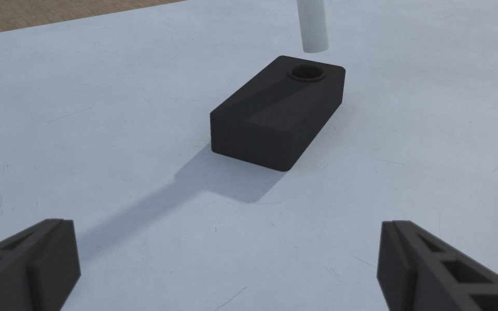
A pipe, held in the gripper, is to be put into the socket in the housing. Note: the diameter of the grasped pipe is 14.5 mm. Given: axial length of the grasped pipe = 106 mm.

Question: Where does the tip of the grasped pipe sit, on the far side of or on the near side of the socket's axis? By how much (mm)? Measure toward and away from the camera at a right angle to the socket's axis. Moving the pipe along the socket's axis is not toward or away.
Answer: 7.0 mm to the far side
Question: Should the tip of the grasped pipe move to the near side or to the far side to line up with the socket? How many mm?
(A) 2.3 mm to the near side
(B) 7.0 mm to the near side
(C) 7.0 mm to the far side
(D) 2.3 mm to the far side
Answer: B
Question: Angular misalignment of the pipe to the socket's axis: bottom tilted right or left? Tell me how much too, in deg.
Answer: 11° right
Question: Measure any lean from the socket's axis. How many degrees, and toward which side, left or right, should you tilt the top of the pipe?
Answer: 11 degrees, right
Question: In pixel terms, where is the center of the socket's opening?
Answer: (306, 71)
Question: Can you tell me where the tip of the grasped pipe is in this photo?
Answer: (316, 48)
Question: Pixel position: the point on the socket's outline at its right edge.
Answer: (322, 72)
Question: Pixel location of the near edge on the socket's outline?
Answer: (306, 77)
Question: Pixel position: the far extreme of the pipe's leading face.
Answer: (316, 44)
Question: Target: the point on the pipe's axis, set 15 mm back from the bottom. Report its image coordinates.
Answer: (313, 21)
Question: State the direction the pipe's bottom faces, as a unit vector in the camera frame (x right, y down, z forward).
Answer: [0.18, 0.86, 0.48]
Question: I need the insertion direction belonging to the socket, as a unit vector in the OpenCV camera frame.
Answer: [-0.01, 0.84, 0.55]
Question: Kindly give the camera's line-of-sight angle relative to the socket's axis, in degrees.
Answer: 67
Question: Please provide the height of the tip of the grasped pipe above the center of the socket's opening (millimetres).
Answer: 10.9
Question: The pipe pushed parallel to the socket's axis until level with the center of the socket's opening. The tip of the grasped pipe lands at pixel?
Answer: (314, 67)
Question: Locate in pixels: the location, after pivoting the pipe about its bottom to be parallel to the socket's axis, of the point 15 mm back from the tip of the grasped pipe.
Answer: (318, 21)
